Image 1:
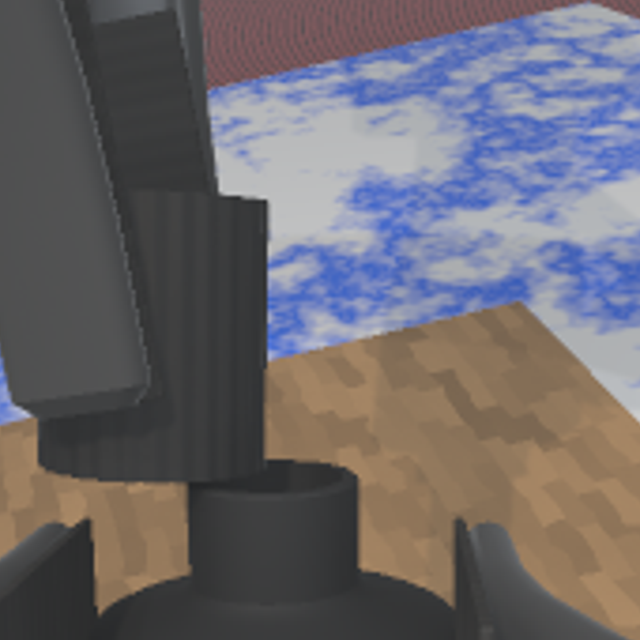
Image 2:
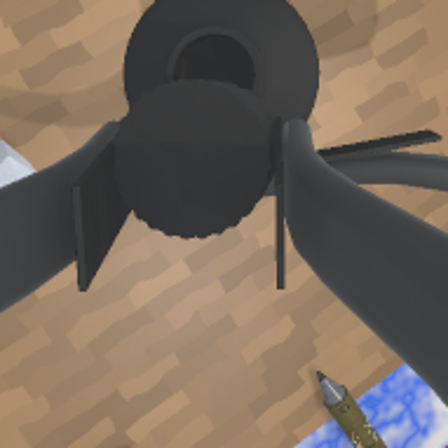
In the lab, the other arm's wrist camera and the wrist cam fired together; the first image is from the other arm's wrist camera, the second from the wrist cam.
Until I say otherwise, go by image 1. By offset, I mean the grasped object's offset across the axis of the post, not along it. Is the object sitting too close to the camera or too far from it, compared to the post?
Too far
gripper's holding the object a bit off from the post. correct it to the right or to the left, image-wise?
to the right
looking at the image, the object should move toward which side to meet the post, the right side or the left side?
the right side
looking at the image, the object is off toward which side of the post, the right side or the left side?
the left side
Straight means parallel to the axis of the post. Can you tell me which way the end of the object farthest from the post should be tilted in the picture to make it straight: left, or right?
Left
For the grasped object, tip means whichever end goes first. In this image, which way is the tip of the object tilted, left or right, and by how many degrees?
Left, 2 degrees
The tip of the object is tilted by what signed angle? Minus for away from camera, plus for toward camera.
+3°
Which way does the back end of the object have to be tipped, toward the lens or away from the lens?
Toward the lens
